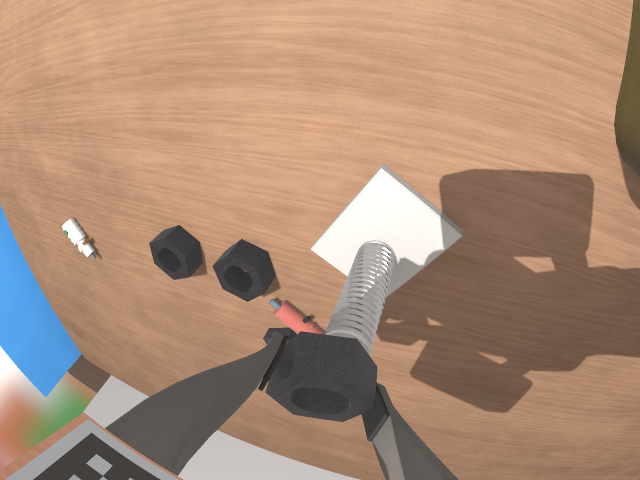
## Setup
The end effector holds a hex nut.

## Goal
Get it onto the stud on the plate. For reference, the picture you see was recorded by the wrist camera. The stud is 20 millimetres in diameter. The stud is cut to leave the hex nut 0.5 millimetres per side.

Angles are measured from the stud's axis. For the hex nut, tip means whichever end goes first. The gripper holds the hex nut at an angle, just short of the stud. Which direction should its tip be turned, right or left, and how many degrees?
Right, 10 degrees
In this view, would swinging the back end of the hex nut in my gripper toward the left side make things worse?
No
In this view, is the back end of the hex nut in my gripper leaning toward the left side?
No
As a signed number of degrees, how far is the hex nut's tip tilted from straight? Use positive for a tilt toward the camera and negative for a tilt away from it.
+2°
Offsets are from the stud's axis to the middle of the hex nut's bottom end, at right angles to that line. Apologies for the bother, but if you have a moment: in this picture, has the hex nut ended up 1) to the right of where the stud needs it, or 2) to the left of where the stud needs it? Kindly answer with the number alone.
2
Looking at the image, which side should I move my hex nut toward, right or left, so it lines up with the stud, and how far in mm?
Right, 5.2 mm
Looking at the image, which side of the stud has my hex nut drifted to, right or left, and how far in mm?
Left, 5.2 mm
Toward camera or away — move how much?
3.0 mm away from the camera.
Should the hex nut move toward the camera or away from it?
away
